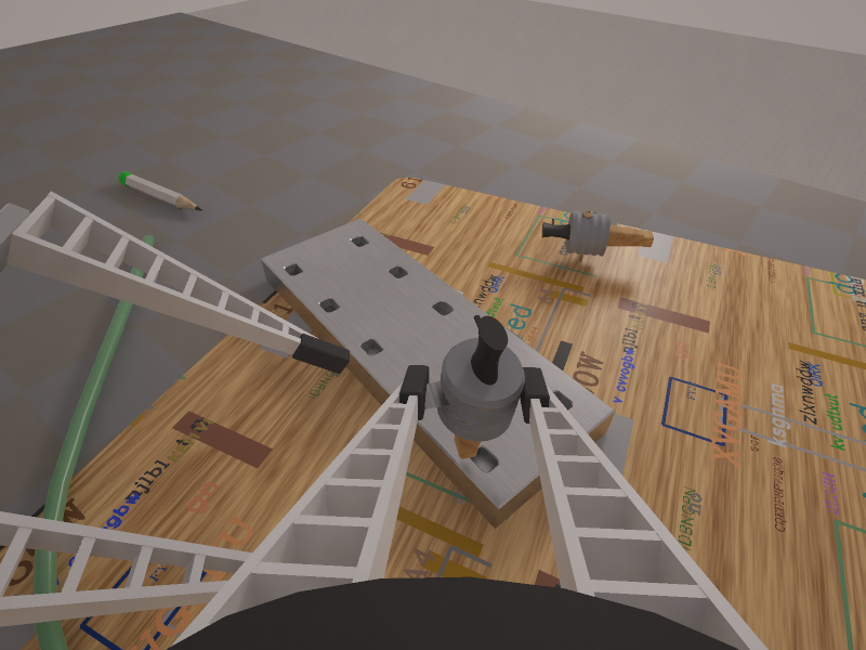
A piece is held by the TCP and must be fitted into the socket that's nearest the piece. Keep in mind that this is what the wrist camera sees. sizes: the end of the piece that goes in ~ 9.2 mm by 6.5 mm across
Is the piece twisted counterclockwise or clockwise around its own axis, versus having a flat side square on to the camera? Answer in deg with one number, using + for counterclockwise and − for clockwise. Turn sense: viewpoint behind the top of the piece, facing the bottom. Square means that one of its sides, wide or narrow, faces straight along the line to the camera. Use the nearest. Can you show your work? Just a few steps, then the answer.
Across its bottom, its midline runs from (456, 448) to (473, 445)
Square to the camera, that would run from (456, 445) to (473, 449)
So it's rolled about 29° counterclockwise
Final answer: 29
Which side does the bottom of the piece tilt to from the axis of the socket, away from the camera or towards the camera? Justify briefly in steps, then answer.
If it were straight, the piece would be seen about 33° from end-on
It's seen about 30° from end-on
Its top leans 33 - 30 = 3° towards the camera, so its bottom points away from the camera
Final answer: away
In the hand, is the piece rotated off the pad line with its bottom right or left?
left
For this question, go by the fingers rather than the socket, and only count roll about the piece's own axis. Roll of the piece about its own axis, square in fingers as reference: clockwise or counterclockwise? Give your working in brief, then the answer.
Across its bottom, its midline runs from (456, 448) to (473, 445)
Square in the fingers, that would run from (456, 446) to (473, 448)
So it's rolled about 18° counterclockwise
Final answer: counterclockwise
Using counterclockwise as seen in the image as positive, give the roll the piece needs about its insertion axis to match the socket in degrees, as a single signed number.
25
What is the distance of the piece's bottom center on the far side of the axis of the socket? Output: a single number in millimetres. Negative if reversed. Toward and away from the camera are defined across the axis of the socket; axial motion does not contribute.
-2.4
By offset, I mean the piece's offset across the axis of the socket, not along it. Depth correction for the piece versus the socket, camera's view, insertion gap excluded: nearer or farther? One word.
farther
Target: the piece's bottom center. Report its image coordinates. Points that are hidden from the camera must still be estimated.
(465, 447)
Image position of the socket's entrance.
(484, 458)
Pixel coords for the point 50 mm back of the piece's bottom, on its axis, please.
(485, 361)
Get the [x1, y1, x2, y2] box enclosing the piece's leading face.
[453, 435, 476, 459]
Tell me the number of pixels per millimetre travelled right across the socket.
2.6
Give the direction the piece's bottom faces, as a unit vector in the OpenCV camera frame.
[-0.08, 0.68, 0.73]
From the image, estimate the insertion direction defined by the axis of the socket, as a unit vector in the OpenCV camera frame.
[0.00, 0.72, 0.69]
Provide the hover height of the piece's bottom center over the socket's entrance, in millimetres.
9.7 mm
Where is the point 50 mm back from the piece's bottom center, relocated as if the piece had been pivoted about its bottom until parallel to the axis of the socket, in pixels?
(472, 353)
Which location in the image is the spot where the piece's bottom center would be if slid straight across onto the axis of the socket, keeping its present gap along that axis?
(486, 444)
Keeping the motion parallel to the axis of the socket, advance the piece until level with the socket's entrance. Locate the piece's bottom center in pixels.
(463, 461)
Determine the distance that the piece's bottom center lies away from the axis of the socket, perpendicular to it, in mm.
7.9 mm
